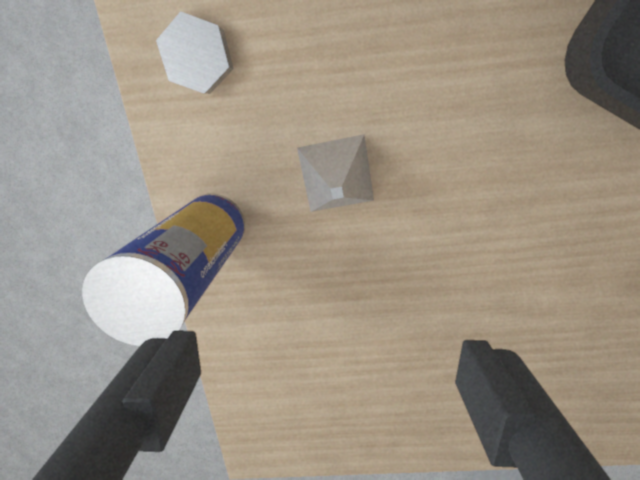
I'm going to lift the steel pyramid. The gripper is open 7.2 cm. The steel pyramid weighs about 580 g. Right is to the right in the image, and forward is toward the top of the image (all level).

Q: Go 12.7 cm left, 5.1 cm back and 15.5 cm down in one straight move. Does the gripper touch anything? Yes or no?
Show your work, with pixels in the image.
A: Path of the gripper's tip: (327, 357) to (162, 270)
Height above the table: 20.9 cm to 5.4 cm
After 10.0 cm, a finger hits the can at (125, 280).
Answer: Yes
